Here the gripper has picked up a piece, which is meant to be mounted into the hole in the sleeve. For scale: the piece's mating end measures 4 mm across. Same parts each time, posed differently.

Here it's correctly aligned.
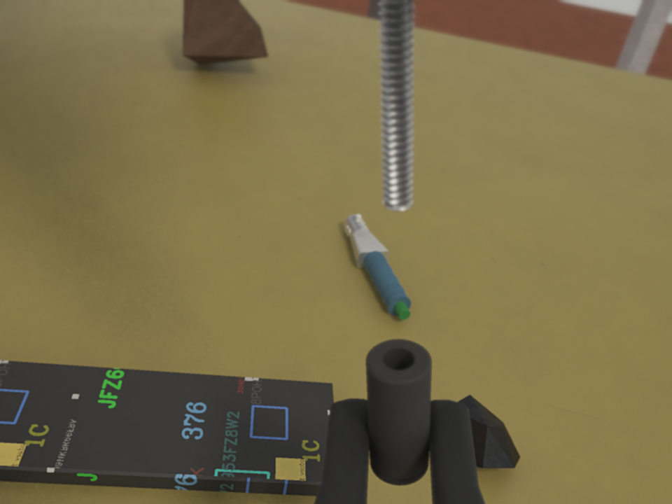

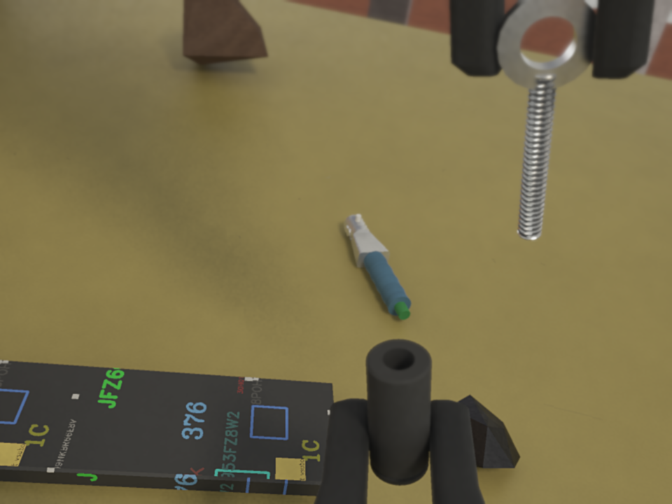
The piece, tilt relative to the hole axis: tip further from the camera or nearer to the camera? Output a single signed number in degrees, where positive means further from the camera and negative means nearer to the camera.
6
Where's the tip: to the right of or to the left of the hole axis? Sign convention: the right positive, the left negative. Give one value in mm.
19.0
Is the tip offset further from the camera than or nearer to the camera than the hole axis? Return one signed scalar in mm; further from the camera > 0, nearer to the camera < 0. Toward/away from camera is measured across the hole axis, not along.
24.9
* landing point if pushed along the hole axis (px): (524, 272)
